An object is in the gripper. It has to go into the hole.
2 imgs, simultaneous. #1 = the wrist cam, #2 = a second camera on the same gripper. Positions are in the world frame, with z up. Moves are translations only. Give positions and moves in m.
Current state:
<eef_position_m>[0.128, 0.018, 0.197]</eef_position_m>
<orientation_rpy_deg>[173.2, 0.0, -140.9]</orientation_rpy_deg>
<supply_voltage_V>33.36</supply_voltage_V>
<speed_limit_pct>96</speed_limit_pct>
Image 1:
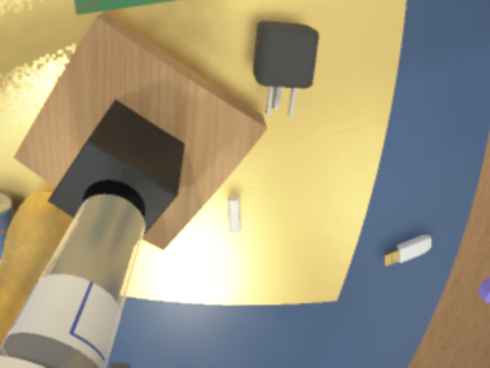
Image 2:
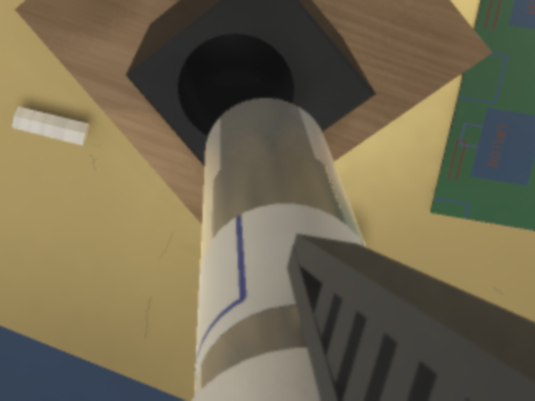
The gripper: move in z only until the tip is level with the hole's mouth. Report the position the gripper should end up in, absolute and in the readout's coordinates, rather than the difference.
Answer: [0.128, 0.018, 0.175]
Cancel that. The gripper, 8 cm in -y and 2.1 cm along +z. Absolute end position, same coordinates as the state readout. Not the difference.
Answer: [0.128, -0.062, 0.218]
